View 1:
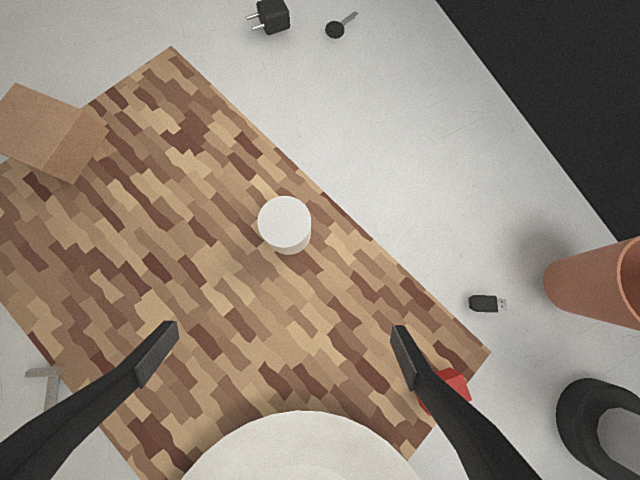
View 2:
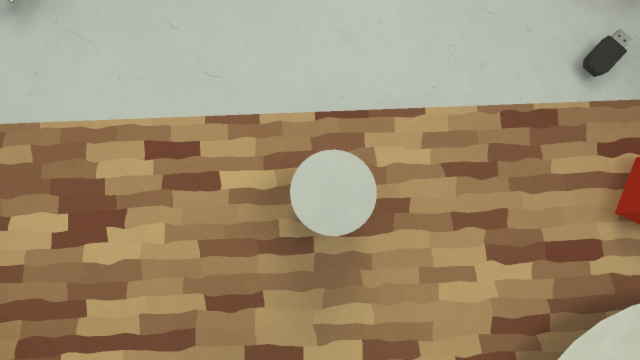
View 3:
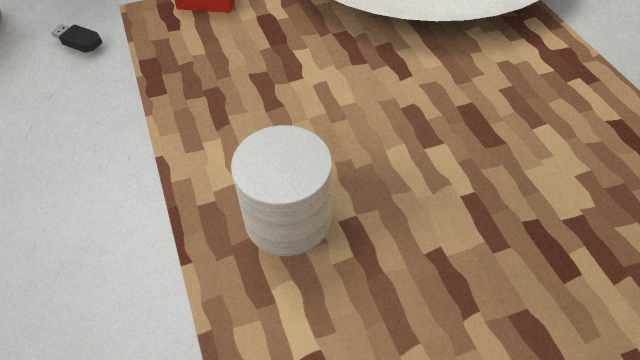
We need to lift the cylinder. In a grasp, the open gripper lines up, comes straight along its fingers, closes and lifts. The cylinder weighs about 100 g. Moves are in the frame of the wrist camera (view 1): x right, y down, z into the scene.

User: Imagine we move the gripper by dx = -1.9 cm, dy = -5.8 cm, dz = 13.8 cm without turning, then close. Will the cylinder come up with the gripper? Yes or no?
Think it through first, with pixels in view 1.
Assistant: Open fingertips: (239, 223) and (334, 226)
Their height above the table: 3.6 cm
Way in: clear.
The fingers overlap it by 2.2 cm from their tips.
Width at the pads: 5.0 cm
Once gripped, the pads press on it head-on.
Weight: about 100 g
Center of mass: (286, 227)
The pads can hold that.
Answer: Yes
